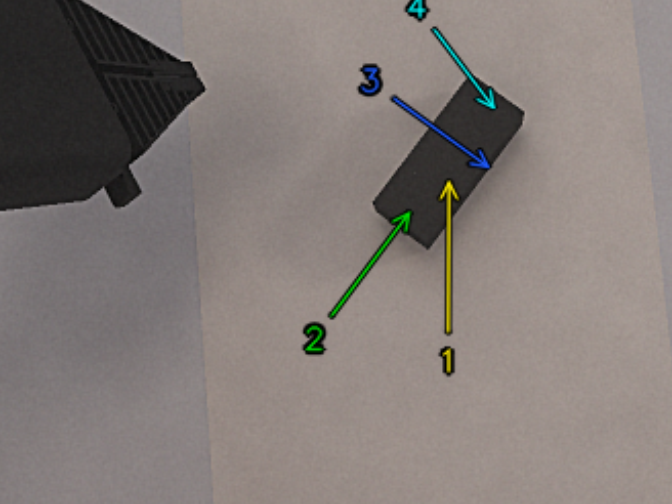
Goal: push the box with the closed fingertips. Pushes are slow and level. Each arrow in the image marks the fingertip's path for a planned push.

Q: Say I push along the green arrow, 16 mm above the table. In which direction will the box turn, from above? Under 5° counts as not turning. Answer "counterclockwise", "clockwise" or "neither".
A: neither
